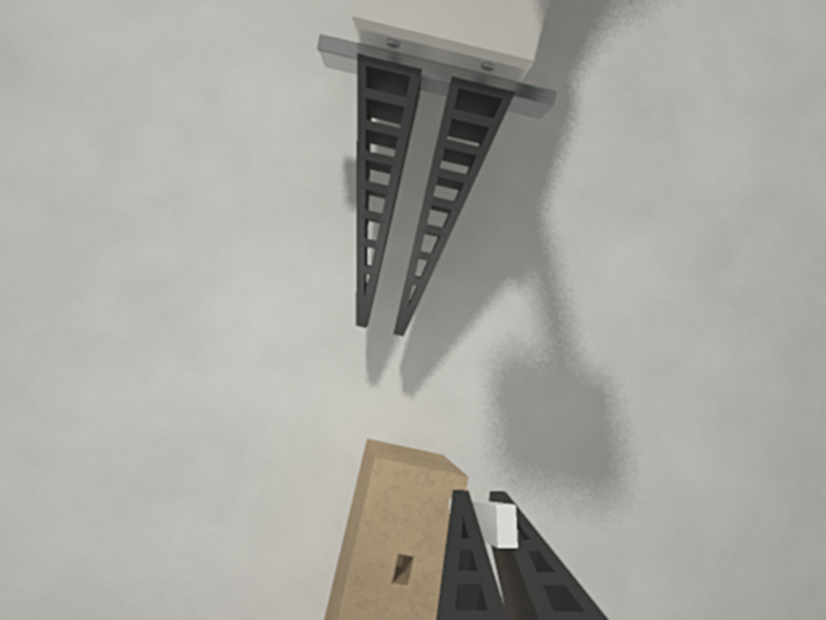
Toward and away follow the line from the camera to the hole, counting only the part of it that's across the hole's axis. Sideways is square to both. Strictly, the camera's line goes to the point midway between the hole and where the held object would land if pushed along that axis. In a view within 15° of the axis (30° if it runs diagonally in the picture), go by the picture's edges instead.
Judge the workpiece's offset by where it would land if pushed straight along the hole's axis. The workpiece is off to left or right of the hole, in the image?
Right

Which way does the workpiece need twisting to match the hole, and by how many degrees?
Clockwise, 10°

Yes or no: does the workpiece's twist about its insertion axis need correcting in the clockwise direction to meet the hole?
Yes

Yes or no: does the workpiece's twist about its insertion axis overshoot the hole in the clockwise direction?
No

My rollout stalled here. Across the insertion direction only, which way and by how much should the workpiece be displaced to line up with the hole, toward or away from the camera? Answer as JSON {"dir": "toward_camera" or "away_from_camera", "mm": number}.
{"dir": "away_from_camera", "mm": 17.5}

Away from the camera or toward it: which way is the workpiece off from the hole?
toward

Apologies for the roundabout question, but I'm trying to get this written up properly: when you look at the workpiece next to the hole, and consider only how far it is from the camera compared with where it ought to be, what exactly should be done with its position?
Move it farther from the camera

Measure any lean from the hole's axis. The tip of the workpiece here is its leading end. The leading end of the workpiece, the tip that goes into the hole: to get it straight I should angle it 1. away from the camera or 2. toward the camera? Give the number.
2
